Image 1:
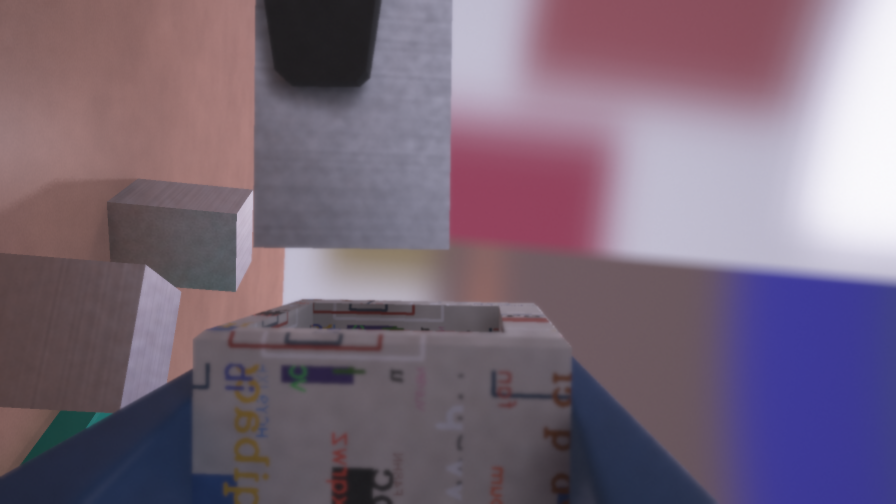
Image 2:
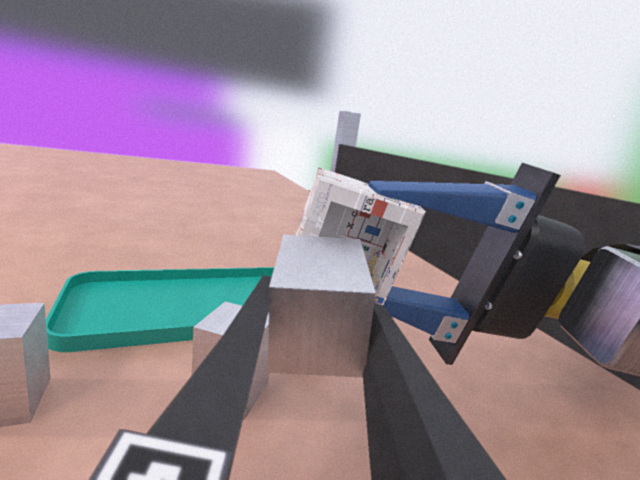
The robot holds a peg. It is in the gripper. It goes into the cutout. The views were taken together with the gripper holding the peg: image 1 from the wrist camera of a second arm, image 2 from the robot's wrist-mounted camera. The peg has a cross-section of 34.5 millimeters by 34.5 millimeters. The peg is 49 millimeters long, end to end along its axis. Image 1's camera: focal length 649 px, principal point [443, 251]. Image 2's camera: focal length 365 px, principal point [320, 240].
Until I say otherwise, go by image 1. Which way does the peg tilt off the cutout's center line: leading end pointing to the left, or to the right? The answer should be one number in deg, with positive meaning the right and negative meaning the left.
0
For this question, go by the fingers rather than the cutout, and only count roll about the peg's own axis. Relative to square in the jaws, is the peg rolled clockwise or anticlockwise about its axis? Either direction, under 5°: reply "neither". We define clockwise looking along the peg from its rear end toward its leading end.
anticlockwise
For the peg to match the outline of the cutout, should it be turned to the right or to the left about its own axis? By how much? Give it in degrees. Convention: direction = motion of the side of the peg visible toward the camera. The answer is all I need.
left, 15°
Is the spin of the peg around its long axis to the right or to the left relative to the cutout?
right
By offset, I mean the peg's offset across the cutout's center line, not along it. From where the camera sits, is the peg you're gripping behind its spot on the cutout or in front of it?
Behind
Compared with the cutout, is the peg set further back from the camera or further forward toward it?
Further back
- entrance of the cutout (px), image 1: [392, 315]
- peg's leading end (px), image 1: [349, 247]
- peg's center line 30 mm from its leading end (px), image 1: [350, 99]
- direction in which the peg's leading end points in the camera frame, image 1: [-0.01, 1.00, 0.02]
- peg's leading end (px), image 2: [319, 271]
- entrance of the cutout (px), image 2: [355, 250]
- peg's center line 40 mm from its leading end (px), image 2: [319, 319]
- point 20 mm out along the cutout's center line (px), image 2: [359, 267]
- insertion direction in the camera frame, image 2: [0.00, -0.36, 0.93]
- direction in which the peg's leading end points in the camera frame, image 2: [0.00, -0.36, 0.93]
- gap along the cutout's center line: 12 mm
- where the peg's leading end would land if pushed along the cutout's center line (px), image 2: [319, 260]
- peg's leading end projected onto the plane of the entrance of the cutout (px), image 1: [348, 305]
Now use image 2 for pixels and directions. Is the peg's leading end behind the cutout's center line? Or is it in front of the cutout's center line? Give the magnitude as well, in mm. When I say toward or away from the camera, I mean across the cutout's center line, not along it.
behind, 4 mm
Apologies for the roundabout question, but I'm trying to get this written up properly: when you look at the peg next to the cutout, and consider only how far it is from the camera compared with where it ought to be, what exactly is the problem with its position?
It's too far from the camera
